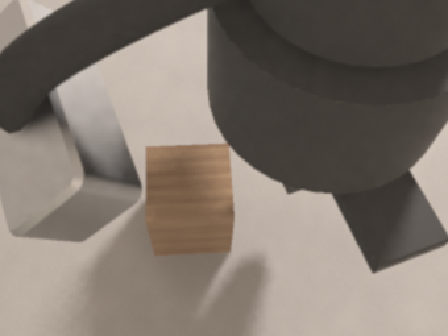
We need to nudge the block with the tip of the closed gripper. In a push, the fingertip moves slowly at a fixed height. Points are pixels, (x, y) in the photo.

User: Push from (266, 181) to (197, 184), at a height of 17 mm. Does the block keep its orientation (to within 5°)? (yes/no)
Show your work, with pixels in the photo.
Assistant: In the photo, it goes mostly left.
The center of mass is at (190, 201).
The push's line passes above the center of mass.
Pushing left, above the center of mass, turns it counterclockwise.
Answer: no
